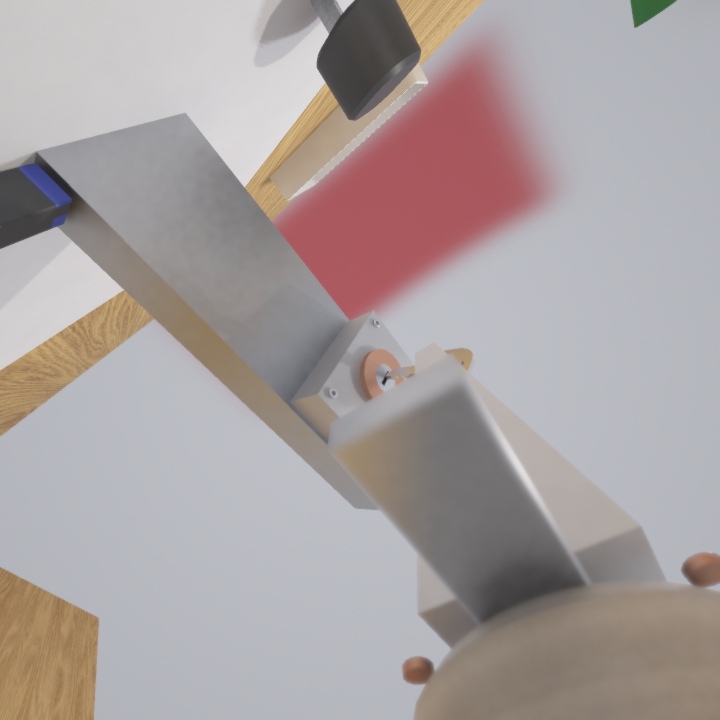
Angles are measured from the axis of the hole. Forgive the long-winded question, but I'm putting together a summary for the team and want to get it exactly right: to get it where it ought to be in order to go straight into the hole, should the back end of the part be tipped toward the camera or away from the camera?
Toward
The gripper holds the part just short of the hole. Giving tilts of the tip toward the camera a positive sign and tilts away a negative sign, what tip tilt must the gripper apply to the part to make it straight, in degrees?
-5.3°
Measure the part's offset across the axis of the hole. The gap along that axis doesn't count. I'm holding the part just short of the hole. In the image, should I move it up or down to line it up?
down
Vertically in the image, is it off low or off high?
High
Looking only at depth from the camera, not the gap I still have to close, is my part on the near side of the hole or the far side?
It's on the far side.
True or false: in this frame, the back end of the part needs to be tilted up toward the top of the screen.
True
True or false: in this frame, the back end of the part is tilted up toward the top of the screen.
False
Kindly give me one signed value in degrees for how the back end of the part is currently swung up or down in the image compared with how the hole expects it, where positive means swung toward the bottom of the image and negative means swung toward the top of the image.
+6.5°
